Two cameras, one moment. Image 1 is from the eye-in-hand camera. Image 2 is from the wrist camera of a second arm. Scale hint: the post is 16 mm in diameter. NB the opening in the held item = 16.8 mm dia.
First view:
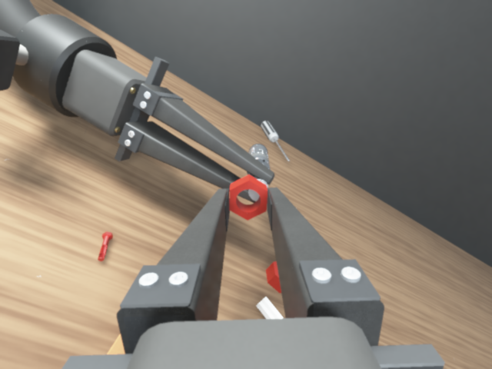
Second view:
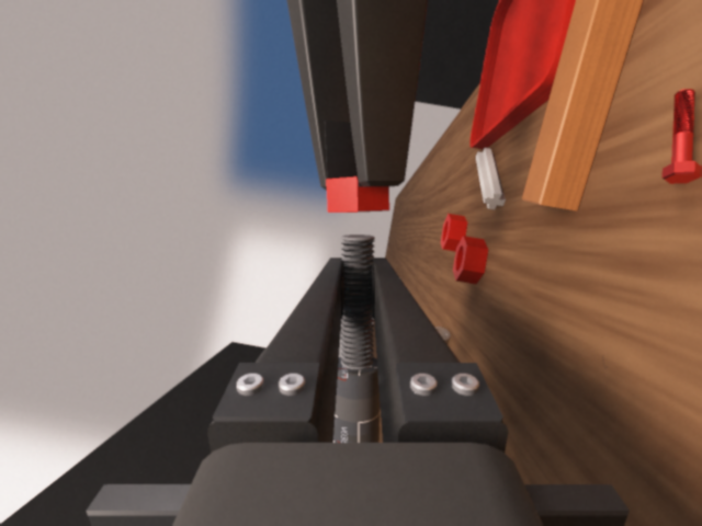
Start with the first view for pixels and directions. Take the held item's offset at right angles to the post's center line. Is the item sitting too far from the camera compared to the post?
No
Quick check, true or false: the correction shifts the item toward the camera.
False
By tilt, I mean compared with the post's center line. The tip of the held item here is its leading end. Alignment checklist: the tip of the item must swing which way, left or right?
right
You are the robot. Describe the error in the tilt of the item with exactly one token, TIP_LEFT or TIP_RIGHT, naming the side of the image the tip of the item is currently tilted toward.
TIP_LEFT
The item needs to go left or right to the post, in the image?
Right
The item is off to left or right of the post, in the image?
Left
